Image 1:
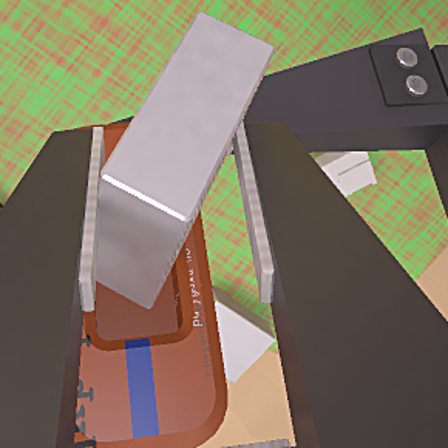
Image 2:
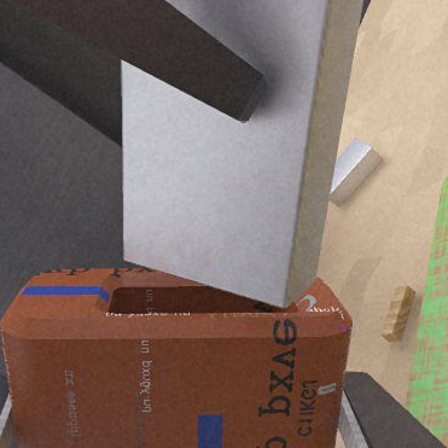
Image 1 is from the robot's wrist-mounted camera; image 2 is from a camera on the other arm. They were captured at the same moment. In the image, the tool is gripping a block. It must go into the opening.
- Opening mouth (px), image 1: [132, 240]
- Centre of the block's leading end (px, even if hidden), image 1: [156, 217]
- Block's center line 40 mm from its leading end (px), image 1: [192, 111]
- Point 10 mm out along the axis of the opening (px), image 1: [133, 223]
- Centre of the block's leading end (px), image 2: [217, 271]
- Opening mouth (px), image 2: [202, 291]
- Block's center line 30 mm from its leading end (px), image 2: [232, 74]
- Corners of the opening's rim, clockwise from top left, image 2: [113, 277], [286, 276], [304, 307], [105, 309]
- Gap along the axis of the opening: 5.3 mm
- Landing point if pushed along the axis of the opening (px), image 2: [216, 301]
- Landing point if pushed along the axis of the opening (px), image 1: [155, 226]
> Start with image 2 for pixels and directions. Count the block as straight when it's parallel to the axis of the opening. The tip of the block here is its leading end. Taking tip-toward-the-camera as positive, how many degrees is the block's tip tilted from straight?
-4 degrees
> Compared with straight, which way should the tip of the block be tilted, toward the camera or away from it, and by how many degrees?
Toward the camera, 4°
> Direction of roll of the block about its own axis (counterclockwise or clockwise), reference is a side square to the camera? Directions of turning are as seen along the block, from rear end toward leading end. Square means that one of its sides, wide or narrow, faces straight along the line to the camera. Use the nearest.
Clockwise
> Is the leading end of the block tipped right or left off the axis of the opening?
Left
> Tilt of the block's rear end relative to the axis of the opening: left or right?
Right
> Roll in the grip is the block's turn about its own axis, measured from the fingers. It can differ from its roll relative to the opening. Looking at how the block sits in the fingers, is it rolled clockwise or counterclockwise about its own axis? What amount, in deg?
Clockwise, 29°
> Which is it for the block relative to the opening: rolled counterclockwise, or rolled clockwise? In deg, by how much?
Clockwise, 34°
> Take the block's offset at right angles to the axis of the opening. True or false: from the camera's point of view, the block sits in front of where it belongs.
True
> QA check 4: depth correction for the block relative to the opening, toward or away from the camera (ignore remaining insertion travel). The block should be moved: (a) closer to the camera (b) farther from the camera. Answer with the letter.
b
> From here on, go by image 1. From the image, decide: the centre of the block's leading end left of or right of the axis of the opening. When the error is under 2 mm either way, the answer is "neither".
Right
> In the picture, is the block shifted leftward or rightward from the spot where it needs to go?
It's shifted rightward.
